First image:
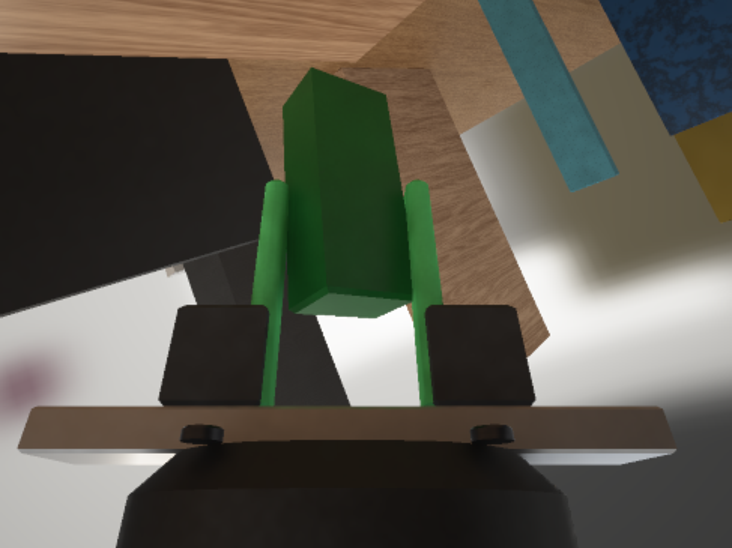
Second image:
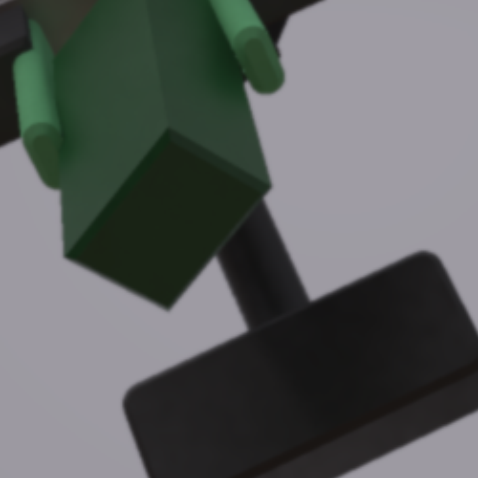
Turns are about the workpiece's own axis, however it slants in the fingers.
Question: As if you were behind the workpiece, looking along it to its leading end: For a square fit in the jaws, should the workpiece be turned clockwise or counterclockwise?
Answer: counterclockwise
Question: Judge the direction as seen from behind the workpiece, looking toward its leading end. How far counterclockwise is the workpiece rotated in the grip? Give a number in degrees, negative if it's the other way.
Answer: -32
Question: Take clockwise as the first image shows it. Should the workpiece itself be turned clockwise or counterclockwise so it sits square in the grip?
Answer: counterclockwise
